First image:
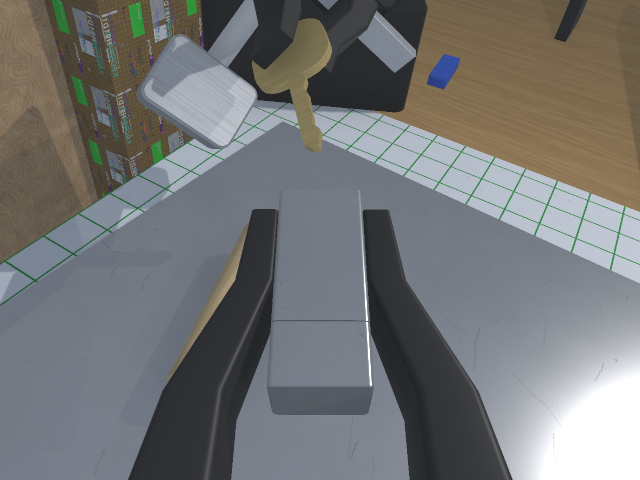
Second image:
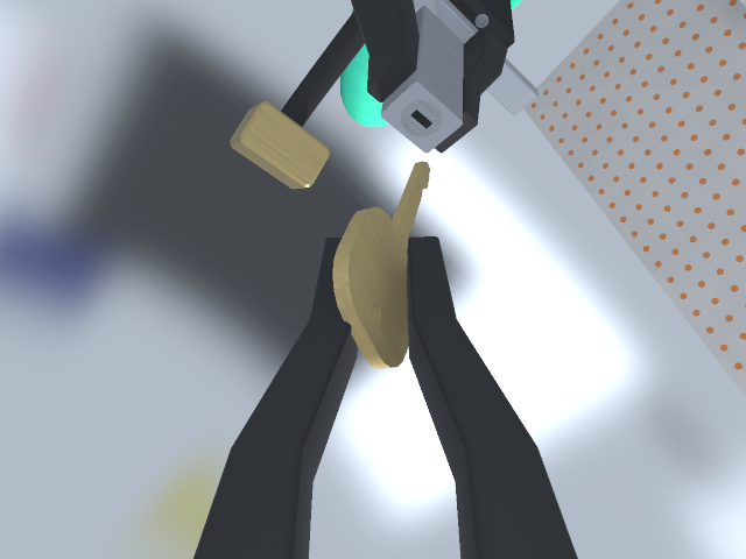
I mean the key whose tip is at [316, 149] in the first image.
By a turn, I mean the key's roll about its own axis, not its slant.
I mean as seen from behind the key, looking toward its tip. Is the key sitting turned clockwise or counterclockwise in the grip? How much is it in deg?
21.5° counterclockwise

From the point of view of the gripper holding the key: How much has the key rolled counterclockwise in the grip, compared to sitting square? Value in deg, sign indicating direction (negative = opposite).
21.5

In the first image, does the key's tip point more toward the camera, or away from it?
Toward
